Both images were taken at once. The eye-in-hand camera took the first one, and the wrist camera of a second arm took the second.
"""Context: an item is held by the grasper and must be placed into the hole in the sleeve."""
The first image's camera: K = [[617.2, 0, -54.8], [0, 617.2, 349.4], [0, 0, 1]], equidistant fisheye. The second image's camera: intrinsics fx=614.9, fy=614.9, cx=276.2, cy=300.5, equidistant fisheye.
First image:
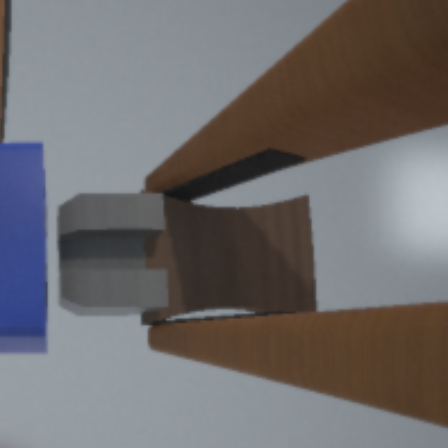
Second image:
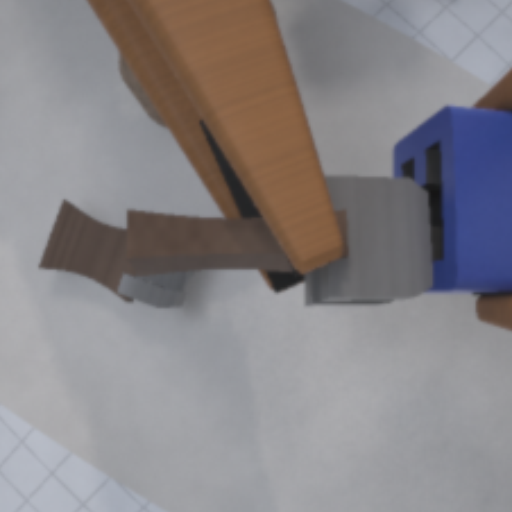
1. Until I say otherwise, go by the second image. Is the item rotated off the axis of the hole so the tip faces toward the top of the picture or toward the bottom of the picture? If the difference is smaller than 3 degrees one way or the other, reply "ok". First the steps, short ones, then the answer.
Tip at [413, 246]
50 mm back along its center line: [165, 246]
If it were straight, that would be at [165, 243]
The difference has a component of 3.1 px toward the bottom of the picture
At about 5.2 px/mm, that's 3.1 / 5.2 = 0.6 mm
Its rear end leans asin(0.6 / 50) = 1° that way, so its tip points toward the top of the picture
Answer: ok
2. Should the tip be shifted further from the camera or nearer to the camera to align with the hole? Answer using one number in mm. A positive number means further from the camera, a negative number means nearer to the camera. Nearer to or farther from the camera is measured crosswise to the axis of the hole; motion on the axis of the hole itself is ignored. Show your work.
The second image: tip at [413, 246], hole at [421, 207]
The first image: tip at [58, 259], hole at [46, 257]
Let g be the gap along the axis, d the offset away from the second image's camera, and s the offset downward in the second image
s ≈ 8.2 mm
In the second image it looks 1.2 mm out along the axis: 0.93 g + 0.36 d - 0.01 s = 1.2
In the first image it looks 0.4 mm across the axis (down is positive): 0.93 d + 0.36 s = 0.4
Solving: g = 2.4 mm, d = -2.7 mm
Answer: 2.7
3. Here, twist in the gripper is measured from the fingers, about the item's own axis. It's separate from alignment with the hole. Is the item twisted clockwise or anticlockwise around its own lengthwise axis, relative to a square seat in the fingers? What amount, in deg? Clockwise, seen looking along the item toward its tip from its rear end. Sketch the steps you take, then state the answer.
Across its tip, its midline runs from [411, 203] to [415, 290]
Square in the fingers, that would run from [410, 203] to [416, 290]
So it's rolled about 1° clockwise
Answer: clockwise, 1 degree
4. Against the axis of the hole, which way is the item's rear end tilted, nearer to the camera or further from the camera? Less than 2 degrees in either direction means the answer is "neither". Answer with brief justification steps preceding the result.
If it were straight, the item would be seen about 70° from end-on
It's seen about 69° from end-on
Its rear end leans 70 - 69 = 1° nearer to the camera, so its tip points further from the camera
Answer: neither
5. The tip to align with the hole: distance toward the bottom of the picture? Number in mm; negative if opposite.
-8.2
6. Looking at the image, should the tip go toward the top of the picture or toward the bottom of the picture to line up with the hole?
up
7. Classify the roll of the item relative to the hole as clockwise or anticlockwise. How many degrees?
anticlockwise, 4 degrees
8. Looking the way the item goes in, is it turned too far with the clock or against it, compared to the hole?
Against it
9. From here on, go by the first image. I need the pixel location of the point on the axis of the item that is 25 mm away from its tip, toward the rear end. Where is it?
[174, 258]
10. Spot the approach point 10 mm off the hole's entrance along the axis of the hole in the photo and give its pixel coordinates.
[97, 257]
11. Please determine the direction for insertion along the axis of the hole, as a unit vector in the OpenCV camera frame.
[-0.98, -0.01, 0.17]
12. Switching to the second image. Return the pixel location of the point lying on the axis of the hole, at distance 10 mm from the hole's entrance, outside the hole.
[375, 205]
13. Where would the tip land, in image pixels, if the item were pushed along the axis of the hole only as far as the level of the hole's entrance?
[424, 246]
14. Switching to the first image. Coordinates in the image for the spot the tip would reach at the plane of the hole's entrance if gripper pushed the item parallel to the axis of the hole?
[47, 259]
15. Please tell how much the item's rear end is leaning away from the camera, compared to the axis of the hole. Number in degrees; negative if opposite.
1
